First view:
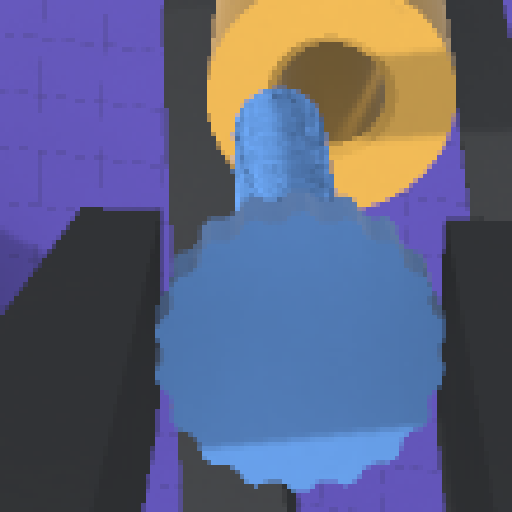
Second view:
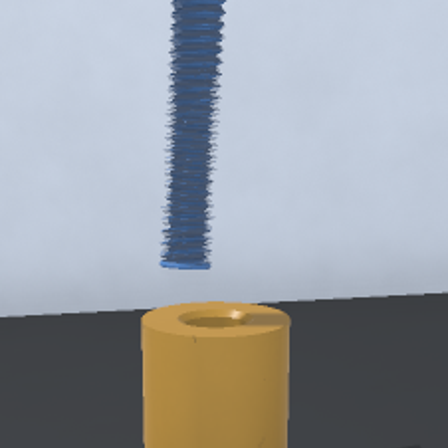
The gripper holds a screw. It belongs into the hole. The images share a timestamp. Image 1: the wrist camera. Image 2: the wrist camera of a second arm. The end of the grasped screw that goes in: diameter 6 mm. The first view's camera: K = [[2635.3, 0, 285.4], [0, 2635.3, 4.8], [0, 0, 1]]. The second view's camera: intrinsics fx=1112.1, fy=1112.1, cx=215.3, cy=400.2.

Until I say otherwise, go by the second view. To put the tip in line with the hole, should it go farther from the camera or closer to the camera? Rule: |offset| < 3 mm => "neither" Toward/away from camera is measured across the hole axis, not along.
neither
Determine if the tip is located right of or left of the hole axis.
Left
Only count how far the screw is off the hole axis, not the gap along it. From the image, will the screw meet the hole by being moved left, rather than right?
No
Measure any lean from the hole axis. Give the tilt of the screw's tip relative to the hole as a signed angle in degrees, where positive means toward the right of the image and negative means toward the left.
-3°
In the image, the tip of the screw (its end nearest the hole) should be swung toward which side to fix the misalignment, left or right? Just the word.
right
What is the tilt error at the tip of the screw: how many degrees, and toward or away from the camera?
6° toward the camera
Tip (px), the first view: [278, 130]
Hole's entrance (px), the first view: [331, 97]
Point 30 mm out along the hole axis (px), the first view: [333, 292]
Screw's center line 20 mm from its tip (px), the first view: [287, 222]
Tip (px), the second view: [185, 267]
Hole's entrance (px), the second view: [215, 318]
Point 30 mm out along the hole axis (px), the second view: [215, 35]
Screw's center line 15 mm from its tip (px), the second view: [192, 127]
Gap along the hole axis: 6 mm
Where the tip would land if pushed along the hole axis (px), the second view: [185, 317]
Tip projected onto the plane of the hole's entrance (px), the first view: [279, 98]
